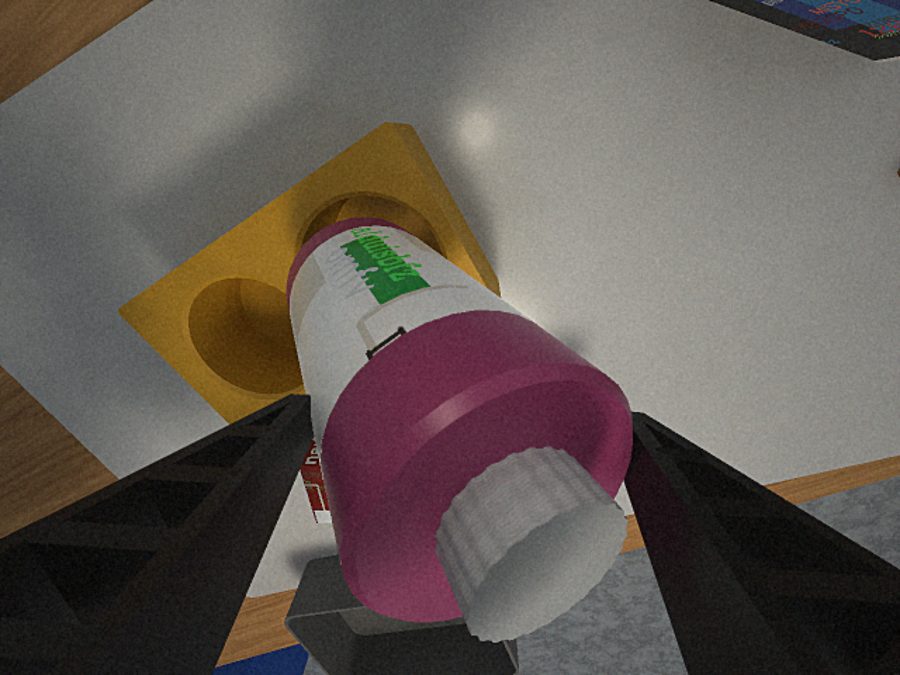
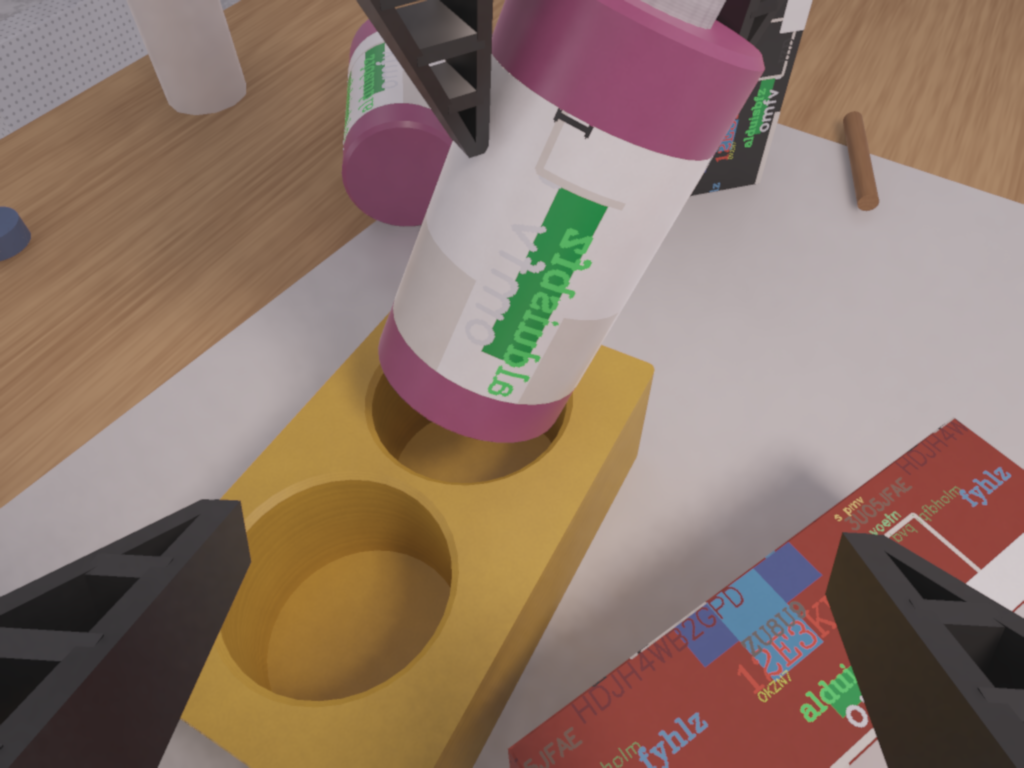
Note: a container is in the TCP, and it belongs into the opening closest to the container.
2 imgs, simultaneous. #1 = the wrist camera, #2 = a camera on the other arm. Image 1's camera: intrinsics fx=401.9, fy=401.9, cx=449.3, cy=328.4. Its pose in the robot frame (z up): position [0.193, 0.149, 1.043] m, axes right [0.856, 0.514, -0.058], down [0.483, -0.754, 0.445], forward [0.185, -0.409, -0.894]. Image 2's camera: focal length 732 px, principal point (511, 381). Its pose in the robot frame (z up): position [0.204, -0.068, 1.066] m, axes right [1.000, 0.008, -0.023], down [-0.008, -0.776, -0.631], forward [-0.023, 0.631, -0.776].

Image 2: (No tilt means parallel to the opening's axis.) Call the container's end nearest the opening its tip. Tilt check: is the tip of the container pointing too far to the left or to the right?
left
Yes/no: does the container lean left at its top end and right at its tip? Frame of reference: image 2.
no
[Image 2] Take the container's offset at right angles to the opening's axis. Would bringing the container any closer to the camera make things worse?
Yes
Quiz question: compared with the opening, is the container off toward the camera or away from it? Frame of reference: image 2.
Toward it
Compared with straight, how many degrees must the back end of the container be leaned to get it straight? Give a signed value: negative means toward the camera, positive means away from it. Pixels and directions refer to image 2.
-10.4°
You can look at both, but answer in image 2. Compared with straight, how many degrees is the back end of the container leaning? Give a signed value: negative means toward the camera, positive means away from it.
+10.4°
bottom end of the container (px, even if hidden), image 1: (363, 289)
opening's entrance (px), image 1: (371, 272)
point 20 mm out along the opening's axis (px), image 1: (359, 289)
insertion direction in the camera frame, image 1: [0.06, -0.44, 0.89]
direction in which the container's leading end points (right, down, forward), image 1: [-0.40, -0.43, 0.81]
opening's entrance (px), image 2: (469, 395)
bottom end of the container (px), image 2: (469, 376)
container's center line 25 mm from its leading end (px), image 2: (500, 313)
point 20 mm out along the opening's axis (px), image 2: (464, 354)
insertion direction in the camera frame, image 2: [0.02, 0.63, 0.78]
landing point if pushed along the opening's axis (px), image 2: (472, 401)
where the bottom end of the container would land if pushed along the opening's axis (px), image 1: (371, 279)
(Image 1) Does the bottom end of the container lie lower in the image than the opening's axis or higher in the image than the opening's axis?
lower
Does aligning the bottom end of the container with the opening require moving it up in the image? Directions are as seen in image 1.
yes
